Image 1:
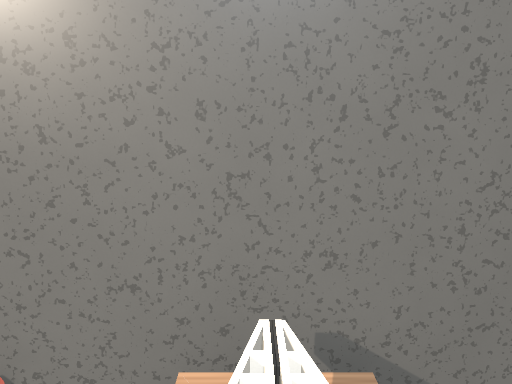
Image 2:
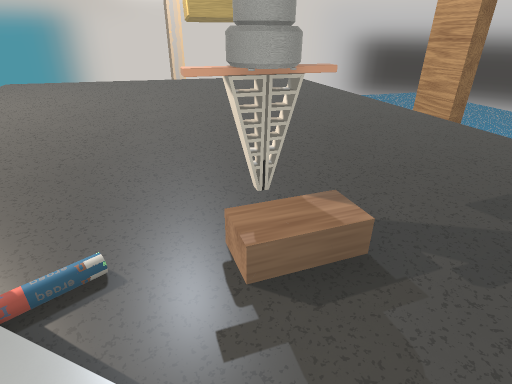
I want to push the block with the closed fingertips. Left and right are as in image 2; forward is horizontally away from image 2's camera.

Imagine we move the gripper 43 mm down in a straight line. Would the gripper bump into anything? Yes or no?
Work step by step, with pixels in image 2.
Path of the gripper's tip: (261, 187) to (260, 225)
Height above the table: 25 mm to -17 mm
After 26 mm, a finger hits the table at (263, 213).
Answer: Yes
